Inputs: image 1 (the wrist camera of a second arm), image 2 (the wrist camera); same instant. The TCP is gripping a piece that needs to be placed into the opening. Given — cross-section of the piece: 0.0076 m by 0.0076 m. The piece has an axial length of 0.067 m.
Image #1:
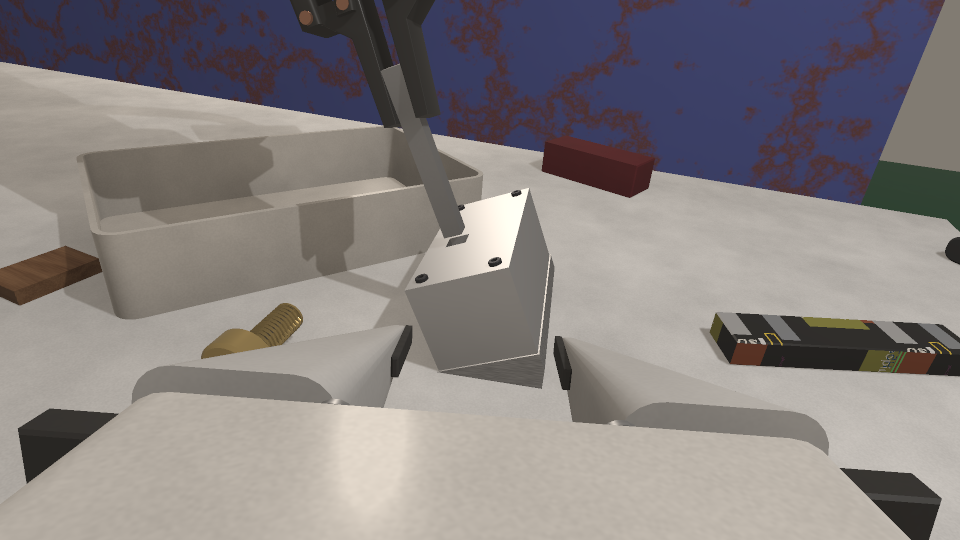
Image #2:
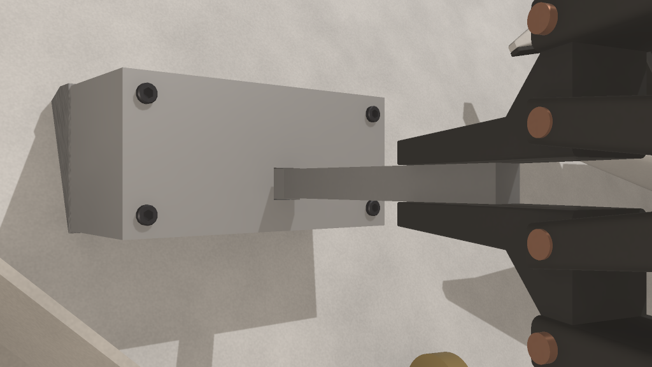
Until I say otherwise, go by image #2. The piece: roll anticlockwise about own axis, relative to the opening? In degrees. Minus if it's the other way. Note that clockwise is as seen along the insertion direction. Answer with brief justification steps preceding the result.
Across its tip, its midline runs from [295, 197] to [295, 169]
Matched to the opening, that would run from [295, 197] to [295, 169]
So it's rolled about 0°
Answer: 0

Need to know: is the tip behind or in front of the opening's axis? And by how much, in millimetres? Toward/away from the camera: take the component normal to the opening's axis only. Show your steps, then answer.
Image #2: tip at [295, 183], opening at [287, 183]
Image #1: tip at [454, 232], opening at [457, 240]
Let g be the gap along the axis, d the offset away from image #2's camera, and s the offset downward in image #2
s ≈ -0.1 mm
In image #2 it looks 2.3 mm out along the axis: 0.58 g + 0.81 d = 2.3
In image #1 it looks 3.4 mm out along the axis: 0.94 g - 0.31 d + 0.11 s = 3.4
Solving: g = 3.7 mm, d = 0.2 mm
Answer: behind, 0.2 mm

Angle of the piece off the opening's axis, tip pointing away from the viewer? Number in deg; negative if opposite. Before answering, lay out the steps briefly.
If it were straight, the piece would be seen about 36° from end-on
It's seen about 36° from end-on
Its tail end leans 36 - 36 = 0°
Answer: 0
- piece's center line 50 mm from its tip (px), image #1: [410, 112]
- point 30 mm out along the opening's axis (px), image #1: [432, 171]
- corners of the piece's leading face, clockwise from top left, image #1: [448, 231], [465, 226], [461, 234], [444, 238]
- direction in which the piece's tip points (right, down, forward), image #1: [0.31, 0.87, 0.39]
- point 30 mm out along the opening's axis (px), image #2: [361, 184]
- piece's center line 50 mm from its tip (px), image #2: [439, 183]
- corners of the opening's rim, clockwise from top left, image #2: [273, 167], [299, 168], [299, 199], [273, 200]
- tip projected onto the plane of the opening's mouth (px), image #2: [287, 183]
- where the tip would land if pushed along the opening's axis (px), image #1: [457, 240]

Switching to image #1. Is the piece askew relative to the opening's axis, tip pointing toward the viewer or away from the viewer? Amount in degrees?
0°
